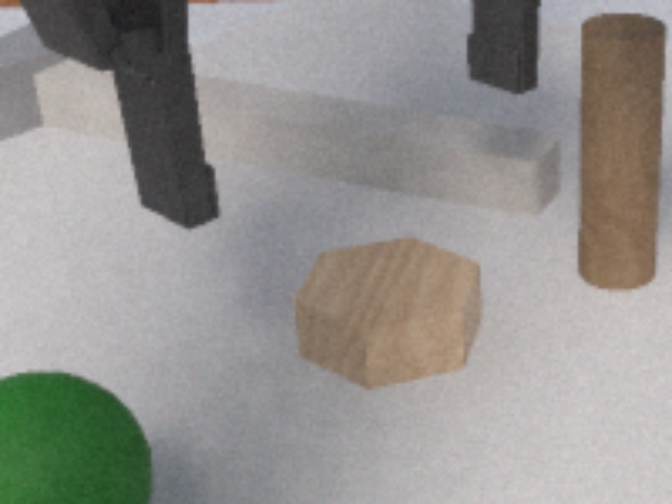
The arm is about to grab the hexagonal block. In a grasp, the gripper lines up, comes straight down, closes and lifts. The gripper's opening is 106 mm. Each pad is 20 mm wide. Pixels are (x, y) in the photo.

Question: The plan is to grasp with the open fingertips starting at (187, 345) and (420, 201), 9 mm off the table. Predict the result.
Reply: A finger catches its edge, and pushes it aside.
